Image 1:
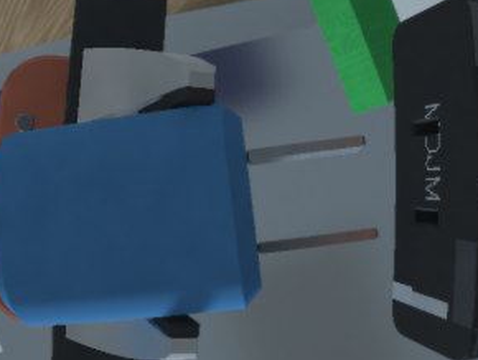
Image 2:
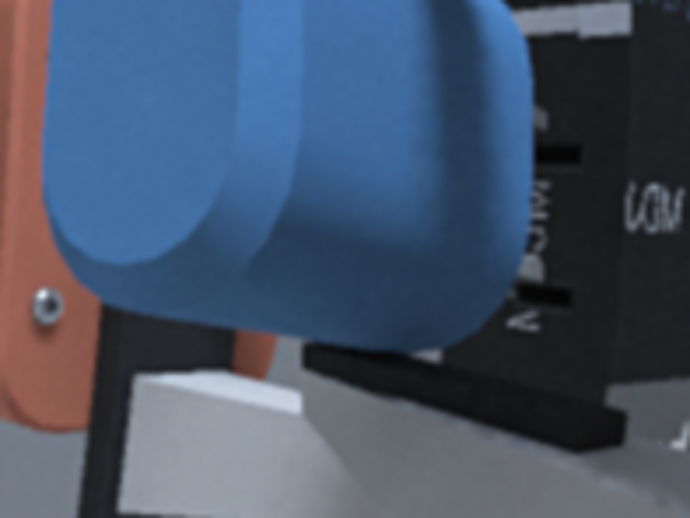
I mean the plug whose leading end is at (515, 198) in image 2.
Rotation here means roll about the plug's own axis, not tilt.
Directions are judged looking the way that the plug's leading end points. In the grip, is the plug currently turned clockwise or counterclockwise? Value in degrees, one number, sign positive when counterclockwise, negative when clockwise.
4

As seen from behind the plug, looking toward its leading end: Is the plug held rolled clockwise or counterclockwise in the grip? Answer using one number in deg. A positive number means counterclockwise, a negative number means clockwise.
4
